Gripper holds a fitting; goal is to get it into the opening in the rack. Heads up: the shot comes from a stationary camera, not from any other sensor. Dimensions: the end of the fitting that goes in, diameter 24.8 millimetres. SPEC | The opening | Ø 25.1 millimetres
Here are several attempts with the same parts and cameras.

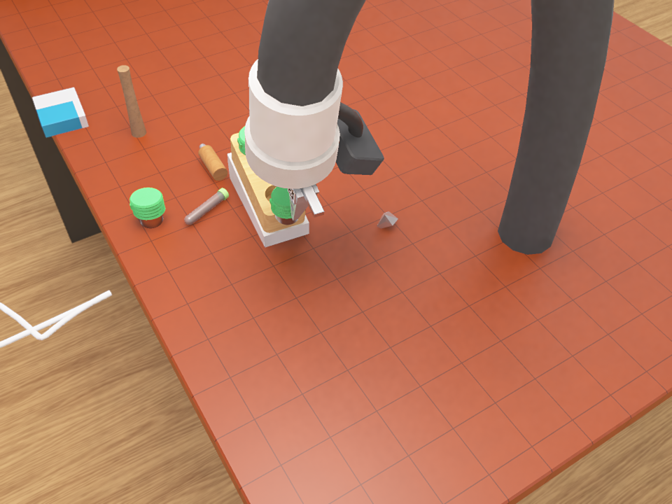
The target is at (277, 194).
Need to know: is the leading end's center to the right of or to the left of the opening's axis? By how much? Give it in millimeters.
11.8 mm right
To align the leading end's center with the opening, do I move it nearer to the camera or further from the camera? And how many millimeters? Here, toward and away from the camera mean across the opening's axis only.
26.4 mm further
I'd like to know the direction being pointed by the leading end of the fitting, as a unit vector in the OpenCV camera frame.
[-0.10, 0.51, 0.85]
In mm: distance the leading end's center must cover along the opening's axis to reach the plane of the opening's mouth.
1.5 mm

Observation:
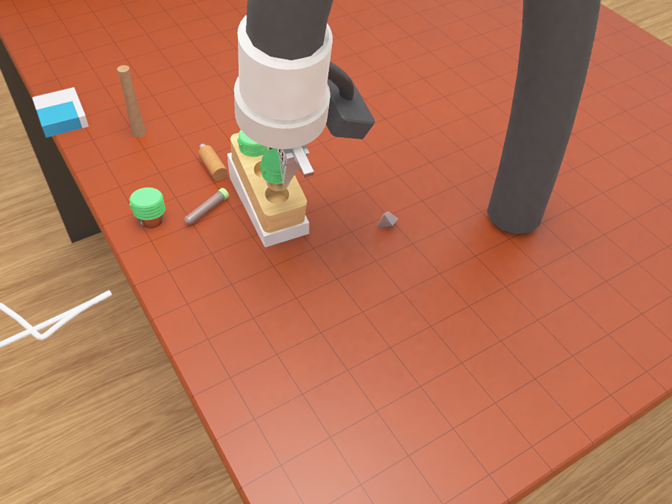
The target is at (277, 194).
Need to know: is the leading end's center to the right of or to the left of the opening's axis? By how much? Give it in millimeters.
0.0 mm
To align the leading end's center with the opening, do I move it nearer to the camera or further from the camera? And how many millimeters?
0.1 mm nearer
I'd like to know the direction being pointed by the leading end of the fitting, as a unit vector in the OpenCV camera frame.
[-0.11, 0.51, 0.85]
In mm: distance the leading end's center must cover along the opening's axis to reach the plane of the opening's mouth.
21.5 mm

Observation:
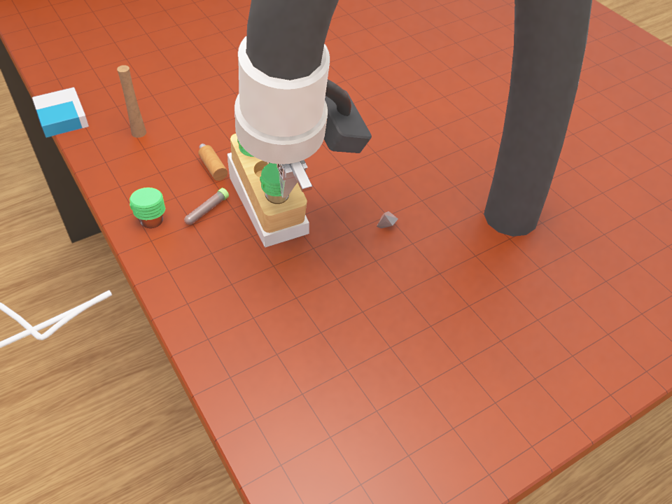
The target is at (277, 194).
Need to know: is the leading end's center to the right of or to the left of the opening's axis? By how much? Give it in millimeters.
0.0 mm
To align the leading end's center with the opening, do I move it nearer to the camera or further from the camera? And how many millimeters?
0.1 mm nearer
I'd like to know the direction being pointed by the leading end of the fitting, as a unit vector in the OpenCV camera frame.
[-0.11, 0.50, 0.86]
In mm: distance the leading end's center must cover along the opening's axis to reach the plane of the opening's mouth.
0.5 mm

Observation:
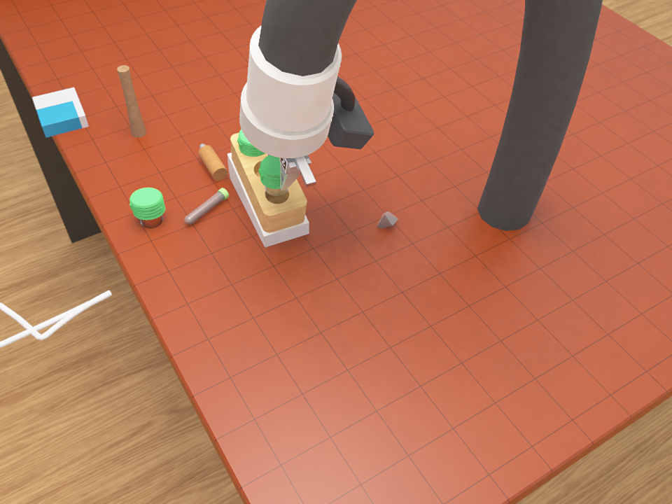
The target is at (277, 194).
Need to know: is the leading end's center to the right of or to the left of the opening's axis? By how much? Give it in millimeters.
0.9 mm left
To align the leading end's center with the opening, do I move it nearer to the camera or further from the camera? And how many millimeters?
3.8 mm nearer
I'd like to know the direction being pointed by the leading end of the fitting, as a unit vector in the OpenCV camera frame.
[-0.10, 0.54, 0.84]
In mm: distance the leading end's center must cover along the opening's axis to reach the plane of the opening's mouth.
6.7 mm

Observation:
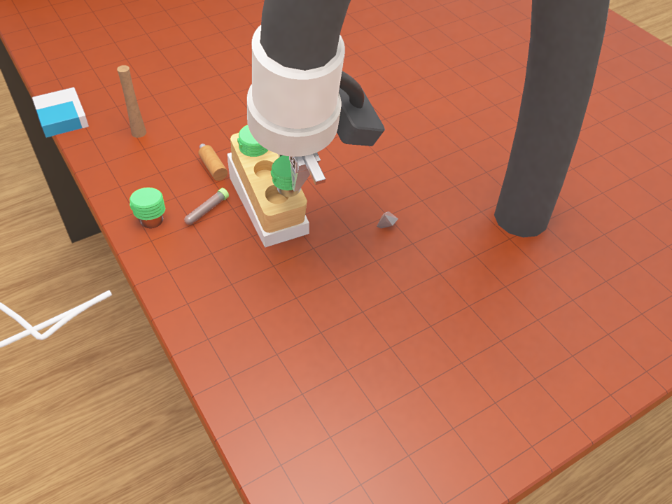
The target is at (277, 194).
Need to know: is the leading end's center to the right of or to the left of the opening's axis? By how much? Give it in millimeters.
11.9 mm right
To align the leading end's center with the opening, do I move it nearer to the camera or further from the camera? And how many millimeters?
0.6 mm nearer
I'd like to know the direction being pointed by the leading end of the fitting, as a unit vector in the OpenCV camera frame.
[-0.06, 0.50, 0.86]
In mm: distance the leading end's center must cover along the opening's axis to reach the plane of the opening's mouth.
12.3 mm
